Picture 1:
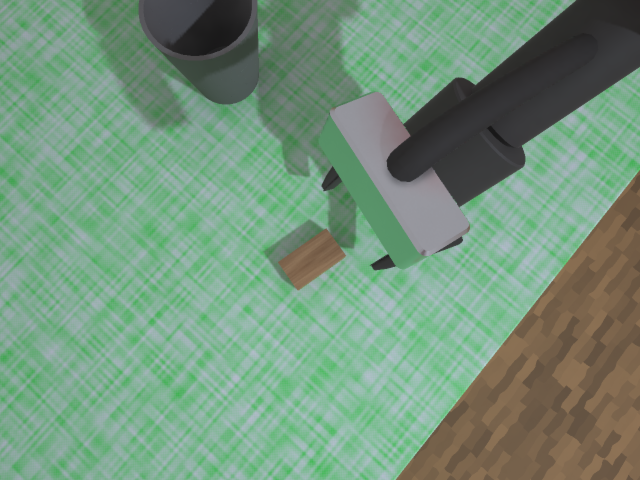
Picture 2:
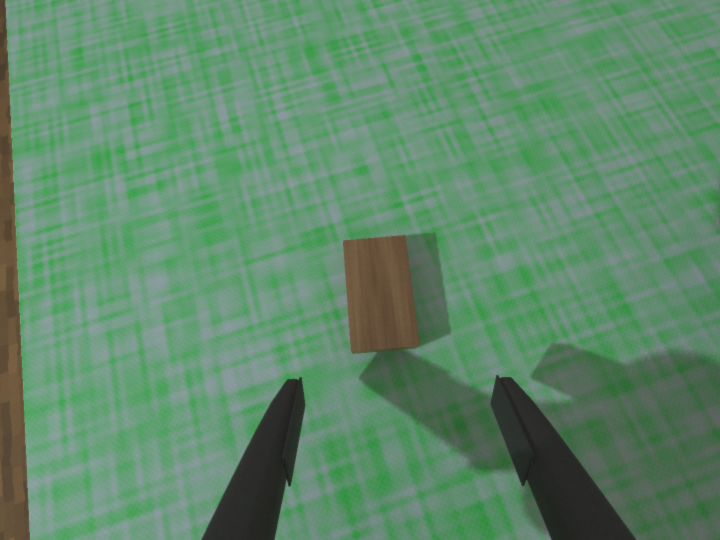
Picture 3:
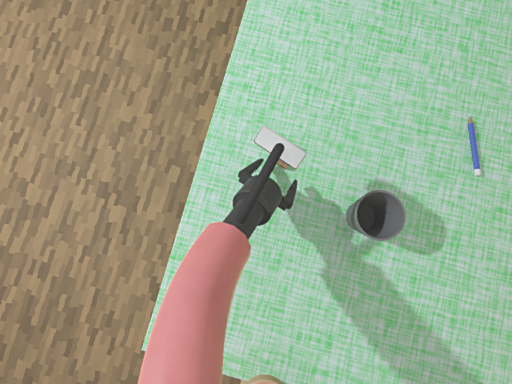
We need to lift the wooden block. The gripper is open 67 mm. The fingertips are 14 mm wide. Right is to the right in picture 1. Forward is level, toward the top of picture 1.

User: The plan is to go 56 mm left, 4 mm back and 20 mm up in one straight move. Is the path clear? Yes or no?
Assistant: Yes
